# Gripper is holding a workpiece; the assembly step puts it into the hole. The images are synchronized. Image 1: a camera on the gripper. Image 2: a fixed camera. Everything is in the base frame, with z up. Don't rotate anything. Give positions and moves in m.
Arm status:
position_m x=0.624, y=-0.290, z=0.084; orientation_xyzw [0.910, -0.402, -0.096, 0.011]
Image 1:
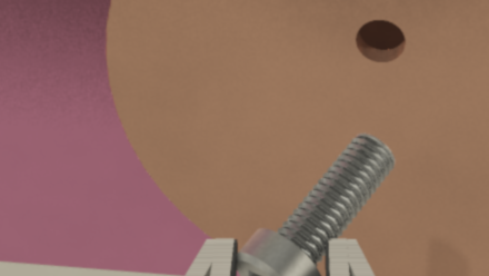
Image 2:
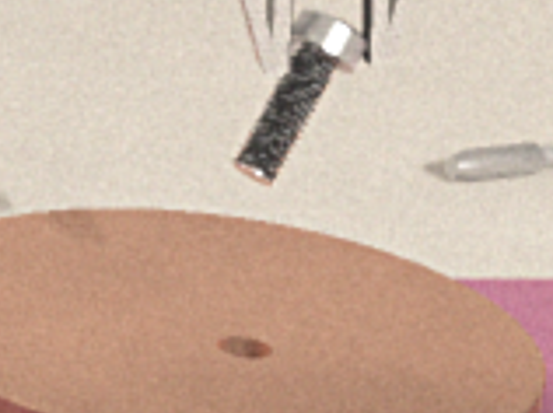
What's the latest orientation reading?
[0.910, -0.402, -0.096, 0.011]

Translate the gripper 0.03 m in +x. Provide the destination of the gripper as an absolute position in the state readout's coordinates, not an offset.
x=0.654, y=-0.290, z=0.084
